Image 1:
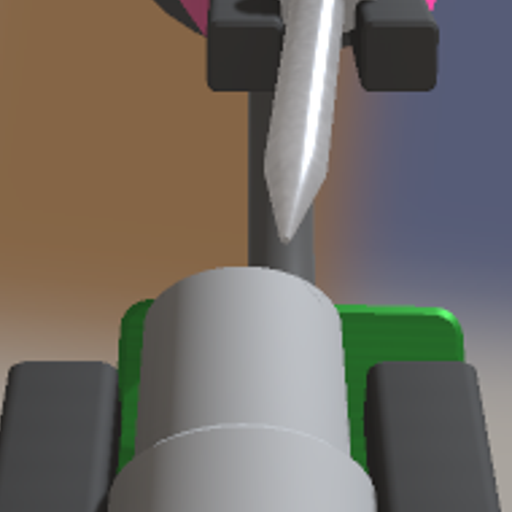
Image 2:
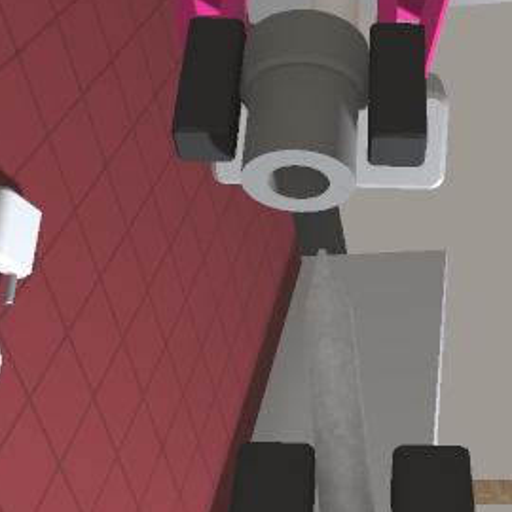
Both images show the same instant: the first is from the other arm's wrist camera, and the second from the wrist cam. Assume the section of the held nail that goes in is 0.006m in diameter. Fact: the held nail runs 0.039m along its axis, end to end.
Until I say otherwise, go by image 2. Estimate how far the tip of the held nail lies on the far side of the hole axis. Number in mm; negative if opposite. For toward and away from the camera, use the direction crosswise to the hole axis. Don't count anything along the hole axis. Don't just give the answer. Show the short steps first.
Leading end at (321, 250), hole at (298, 182)
Gap along the axis ≈ 11.5 mm
Pushed straight in, it lands at (325, 175)
Its miss has a component of 9.1 px toward the camera
Scale that way ≈ 3.95 px/mm
Offset = 9.1 / 3.95 = 2.3 mm
=> -2.3
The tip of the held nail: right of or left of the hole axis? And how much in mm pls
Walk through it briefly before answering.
Leading end at (321, 250), hole at (298, 182)
Gap along the axis ≈ 11.5 mm
Pushed straight in, it lands at (325, 175)
Its miss has a component of 26.8 px right
Scale that way ≈ 7.37 px/mm
Offset = 26.8 / 7.37 = 3.6 mm
=> Right, 3.6 mm
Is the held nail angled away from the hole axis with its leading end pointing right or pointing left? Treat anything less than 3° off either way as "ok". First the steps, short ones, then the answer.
Leading end at (321, 250)
30 mm back along its center line: (345, 489)
If it were straight, that would be at (309, 492)
The difference has a component of 35.1 px right
At about 9.12 px/mm, that's 35.1 / 9.12 = 3.8 mm
Its tail end leans asin(3.8 / 30) = 7° that way, so its leading end points left
=> Left
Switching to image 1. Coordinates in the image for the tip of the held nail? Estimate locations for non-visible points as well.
(285, 239)
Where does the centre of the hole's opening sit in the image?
(242, 332)
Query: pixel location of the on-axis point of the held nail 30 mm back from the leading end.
(314, 30)
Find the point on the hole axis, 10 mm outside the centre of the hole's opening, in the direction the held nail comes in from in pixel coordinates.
(242, 236)
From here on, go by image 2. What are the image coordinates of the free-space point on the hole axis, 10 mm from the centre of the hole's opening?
(293, 247)
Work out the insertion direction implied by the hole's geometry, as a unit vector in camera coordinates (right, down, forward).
[0.01, -0.84, 0.55]
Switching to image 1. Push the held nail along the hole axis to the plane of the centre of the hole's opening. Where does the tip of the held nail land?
(289, 348)
